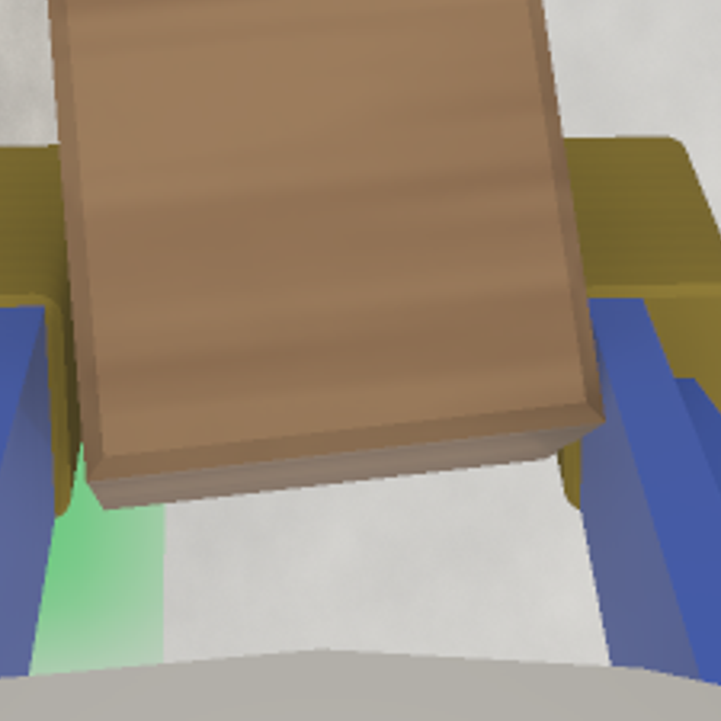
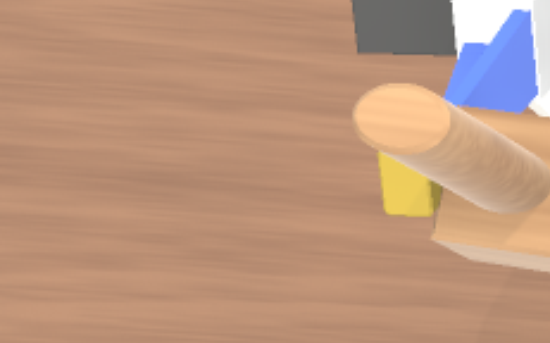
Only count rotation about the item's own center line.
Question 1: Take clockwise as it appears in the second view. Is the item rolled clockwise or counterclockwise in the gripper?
Clockwise
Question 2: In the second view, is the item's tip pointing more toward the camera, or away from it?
Toward
